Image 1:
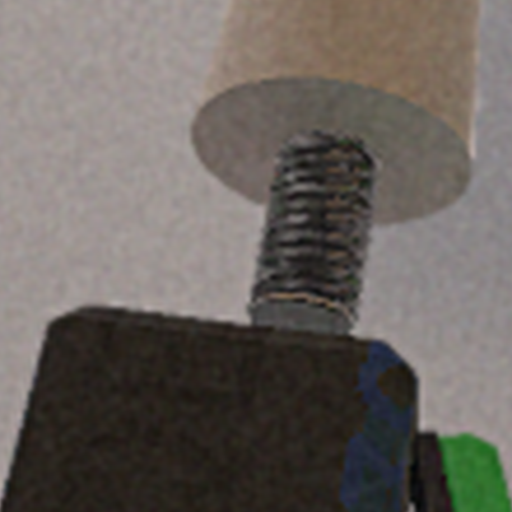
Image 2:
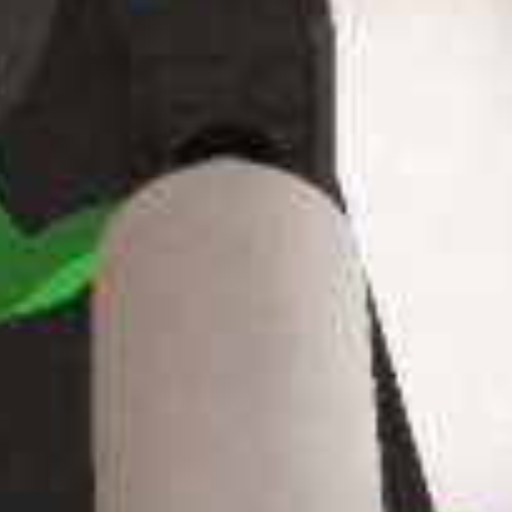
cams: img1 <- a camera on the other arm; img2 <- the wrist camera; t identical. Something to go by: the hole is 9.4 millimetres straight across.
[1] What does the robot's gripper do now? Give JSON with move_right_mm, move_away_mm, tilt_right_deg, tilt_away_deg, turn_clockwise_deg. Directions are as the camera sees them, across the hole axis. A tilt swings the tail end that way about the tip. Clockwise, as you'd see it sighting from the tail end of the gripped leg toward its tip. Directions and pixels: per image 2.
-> {"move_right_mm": 0.0, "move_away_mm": 0.0, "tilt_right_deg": 0, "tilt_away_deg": 0, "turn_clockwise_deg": 0}
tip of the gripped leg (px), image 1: (300, 323)
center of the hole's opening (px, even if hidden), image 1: (292, 372)
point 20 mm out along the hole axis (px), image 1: (335, 130)
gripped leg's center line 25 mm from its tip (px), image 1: (351, 35)
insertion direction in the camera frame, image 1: [-0.18, 0.76, -0.62]
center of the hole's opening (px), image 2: (224, 173)
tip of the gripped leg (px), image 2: (225, 194)
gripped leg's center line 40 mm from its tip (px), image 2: (237, 490)
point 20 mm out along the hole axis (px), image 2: (229, 296)
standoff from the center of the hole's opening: 3.8 mm
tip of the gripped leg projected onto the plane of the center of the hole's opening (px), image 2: (224, 173)
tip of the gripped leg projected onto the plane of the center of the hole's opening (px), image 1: (292, 372)
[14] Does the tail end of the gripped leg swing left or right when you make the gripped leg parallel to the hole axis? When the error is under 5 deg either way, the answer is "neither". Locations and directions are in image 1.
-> neither
